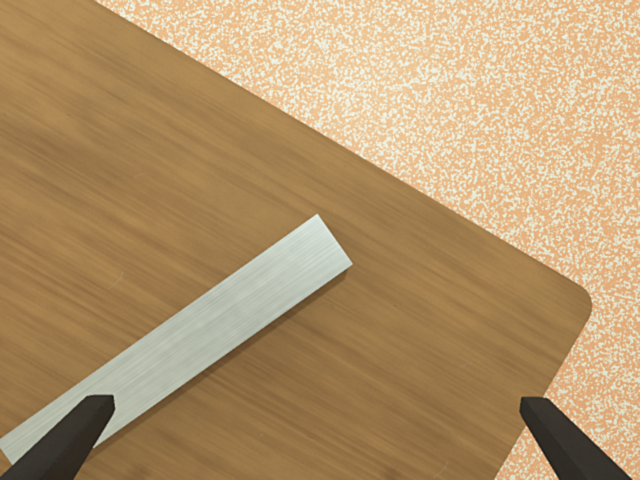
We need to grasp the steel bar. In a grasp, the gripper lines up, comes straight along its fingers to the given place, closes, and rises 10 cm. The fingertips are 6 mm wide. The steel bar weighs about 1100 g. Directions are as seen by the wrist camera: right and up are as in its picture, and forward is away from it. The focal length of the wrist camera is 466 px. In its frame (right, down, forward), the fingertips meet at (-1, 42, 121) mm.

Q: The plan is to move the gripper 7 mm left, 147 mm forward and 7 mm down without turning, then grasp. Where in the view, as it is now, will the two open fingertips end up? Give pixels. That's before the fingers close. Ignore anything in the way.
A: (215, 325) and (397, 326)

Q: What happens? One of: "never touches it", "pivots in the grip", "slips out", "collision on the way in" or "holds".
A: collision on the way in
